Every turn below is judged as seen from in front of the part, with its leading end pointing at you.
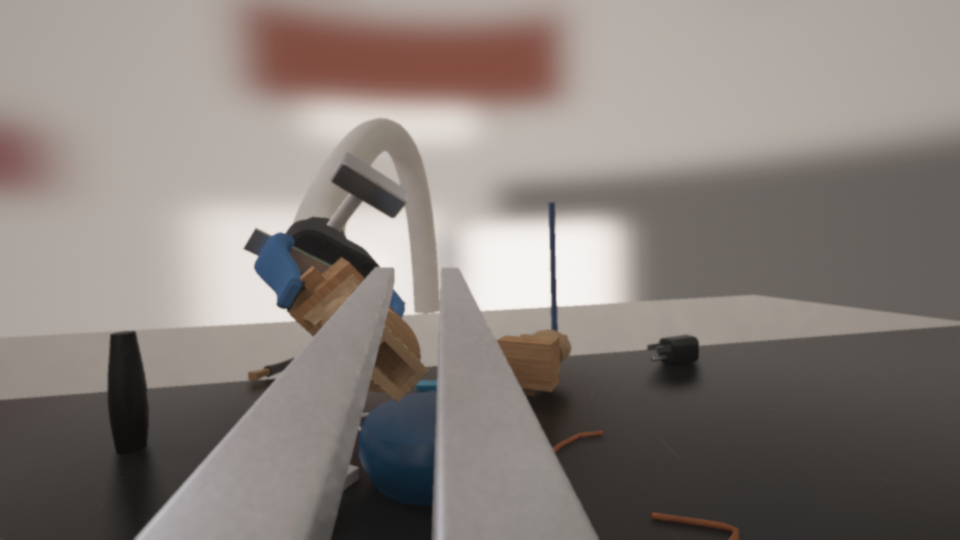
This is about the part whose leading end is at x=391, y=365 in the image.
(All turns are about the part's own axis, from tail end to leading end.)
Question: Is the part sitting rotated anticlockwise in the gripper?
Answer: No
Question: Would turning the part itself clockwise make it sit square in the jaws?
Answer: No
